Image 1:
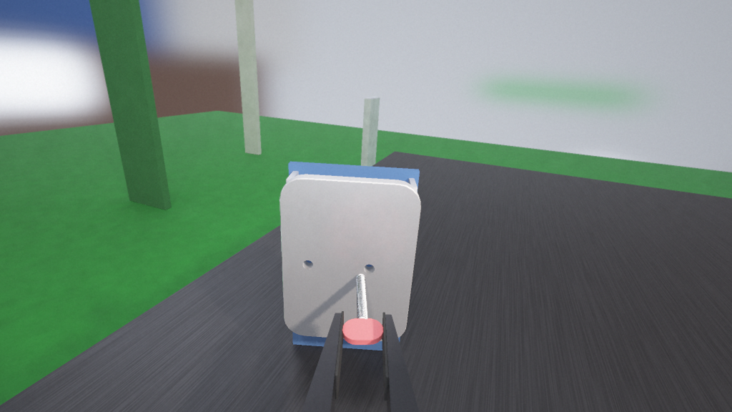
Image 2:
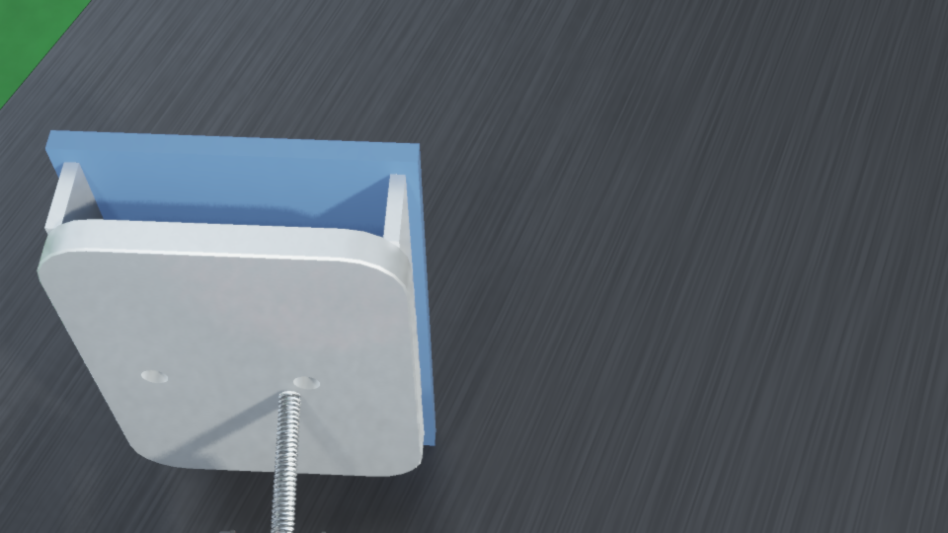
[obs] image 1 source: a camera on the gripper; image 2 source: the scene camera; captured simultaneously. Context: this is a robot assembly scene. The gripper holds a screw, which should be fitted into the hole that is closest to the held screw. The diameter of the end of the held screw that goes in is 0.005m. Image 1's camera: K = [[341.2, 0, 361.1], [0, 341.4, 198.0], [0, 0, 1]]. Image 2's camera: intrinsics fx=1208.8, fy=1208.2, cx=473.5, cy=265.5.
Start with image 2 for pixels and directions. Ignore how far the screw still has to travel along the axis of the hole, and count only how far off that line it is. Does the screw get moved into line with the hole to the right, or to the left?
right
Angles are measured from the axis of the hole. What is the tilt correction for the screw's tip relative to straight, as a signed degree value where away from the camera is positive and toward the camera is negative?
+2°
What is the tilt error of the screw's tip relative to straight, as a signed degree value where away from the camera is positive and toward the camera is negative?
-2°
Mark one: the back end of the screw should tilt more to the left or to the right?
left
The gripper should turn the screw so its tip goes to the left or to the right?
So the tip goes to the right.
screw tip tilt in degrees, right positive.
-4
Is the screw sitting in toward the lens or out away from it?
out
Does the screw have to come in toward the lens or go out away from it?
in
